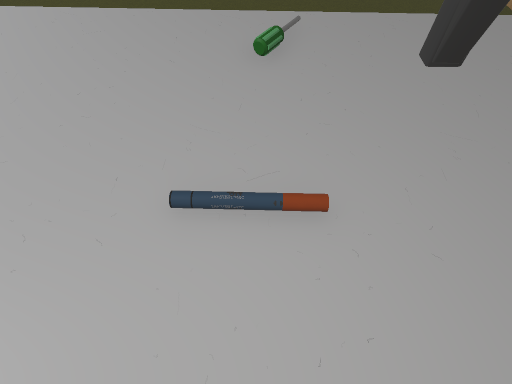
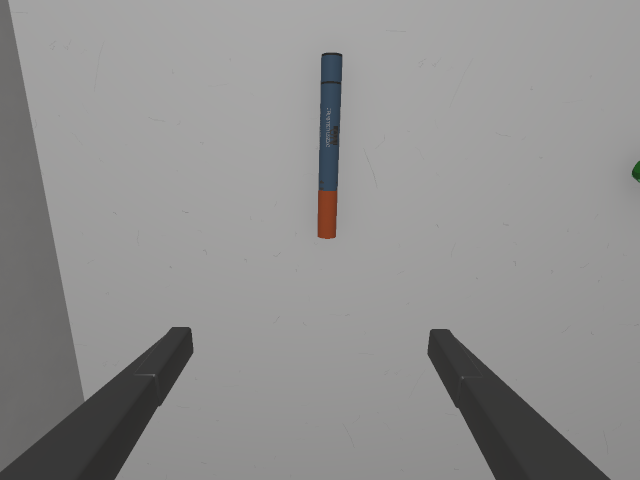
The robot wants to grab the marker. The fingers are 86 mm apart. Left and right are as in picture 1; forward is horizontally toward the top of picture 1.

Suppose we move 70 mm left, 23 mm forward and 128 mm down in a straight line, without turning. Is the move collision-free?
Yes.
